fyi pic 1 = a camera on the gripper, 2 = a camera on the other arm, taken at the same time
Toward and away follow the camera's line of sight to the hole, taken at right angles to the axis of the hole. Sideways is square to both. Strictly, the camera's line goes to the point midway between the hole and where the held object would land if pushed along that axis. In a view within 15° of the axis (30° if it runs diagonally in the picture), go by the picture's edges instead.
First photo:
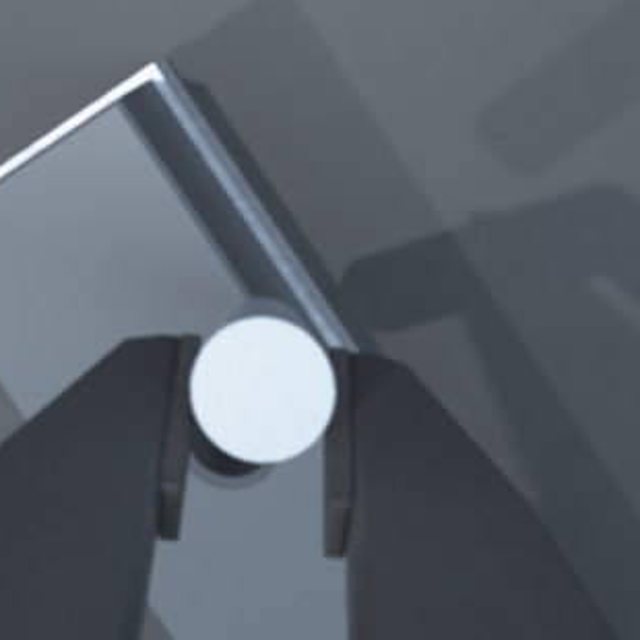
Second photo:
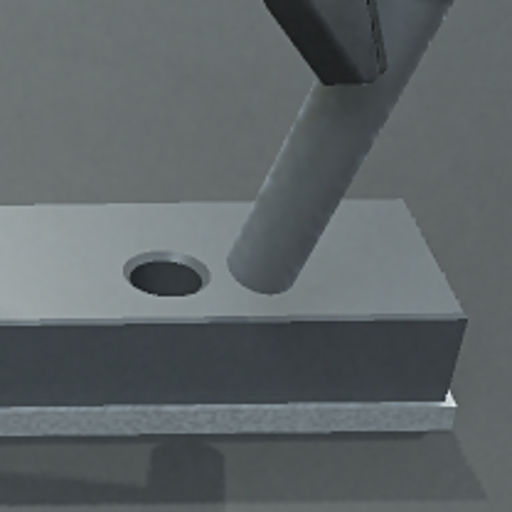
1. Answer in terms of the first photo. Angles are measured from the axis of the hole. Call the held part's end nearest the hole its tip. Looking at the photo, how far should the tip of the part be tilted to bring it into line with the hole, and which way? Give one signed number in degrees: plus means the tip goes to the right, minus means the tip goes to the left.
2°
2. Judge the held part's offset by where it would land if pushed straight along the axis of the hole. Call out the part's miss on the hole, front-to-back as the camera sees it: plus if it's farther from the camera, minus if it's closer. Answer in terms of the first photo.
-15 mm
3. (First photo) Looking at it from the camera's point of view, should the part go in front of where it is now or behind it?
behind
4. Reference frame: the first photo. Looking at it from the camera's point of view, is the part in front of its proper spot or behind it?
front
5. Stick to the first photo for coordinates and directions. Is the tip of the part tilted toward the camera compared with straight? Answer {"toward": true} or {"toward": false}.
{"toward": false}
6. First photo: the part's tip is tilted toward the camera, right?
no
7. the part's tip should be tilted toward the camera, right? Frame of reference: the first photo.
yes
